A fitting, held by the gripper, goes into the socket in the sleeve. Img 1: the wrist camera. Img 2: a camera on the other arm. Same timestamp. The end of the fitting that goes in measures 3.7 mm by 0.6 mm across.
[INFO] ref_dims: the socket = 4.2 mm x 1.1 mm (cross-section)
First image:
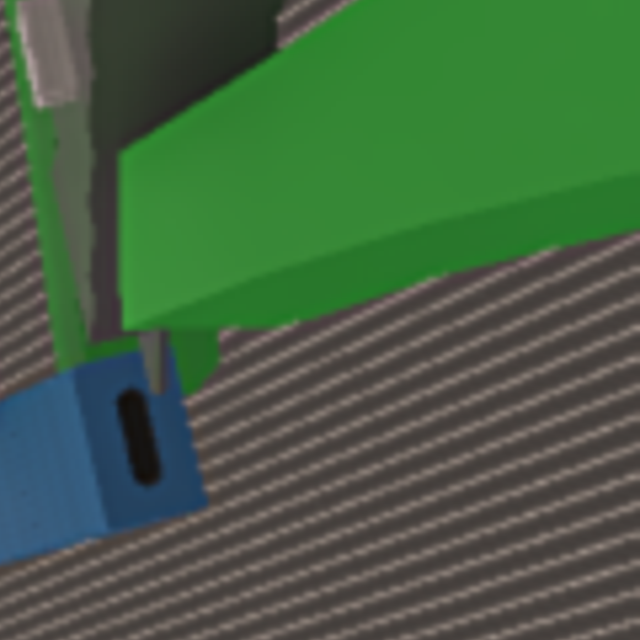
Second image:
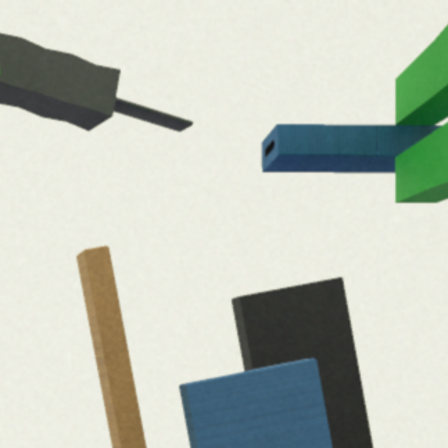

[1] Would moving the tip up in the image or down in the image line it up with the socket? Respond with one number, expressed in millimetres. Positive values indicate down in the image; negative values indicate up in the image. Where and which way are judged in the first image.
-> 2

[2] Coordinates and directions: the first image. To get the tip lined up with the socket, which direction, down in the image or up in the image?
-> down

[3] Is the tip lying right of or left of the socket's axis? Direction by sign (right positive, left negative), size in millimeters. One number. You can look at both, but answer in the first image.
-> -2

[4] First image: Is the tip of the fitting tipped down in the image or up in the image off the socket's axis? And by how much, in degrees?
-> down, 15 degrees

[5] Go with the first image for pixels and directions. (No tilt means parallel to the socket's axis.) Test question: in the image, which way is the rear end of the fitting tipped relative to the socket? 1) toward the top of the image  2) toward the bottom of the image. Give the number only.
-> 1

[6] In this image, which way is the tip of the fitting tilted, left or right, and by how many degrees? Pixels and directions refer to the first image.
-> Right, 13 degrees

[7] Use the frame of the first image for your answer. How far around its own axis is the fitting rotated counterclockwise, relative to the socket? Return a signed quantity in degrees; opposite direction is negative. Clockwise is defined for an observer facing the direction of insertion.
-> -3

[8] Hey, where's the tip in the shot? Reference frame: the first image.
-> (150, 354)

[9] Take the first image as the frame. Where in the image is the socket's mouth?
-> (139, 437)

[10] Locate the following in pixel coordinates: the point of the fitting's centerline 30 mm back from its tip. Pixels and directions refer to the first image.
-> (160, 27)

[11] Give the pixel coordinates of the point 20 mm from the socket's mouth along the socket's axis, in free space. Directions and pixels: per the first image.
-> (272, 387)

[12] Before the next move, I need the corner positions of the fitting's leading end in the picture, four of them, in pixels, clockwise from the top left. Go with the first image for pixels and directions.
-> (133, 315), (149, 311), (168, 393), (151, 397)

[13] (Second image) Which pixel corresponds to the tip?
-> (186, 126)

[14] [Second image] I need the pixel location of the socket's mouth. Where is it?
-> (269, 148)

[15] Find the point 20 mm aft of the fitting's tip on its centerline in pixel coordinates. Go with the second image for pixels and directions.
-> (46, 83)

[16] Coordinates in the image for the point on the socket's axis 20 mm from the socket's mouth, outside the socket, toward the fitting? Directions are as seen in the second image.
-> (119, 147)

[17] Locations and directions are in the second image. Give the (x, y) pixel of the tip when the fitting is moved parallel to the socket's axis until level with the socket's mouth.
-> (275, 127)

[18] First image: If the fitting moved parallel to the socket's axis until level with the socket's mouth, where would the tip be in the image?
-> (81, 385)

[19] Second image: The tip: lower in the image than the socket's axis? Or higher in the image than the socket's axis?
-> higher

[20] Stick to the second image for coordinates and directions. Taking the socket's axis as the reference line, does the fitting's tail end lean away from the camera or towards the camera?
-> towards

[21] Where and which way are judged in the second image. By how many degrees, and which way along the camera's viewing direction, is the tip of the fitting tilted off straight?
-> 14° away from the camera
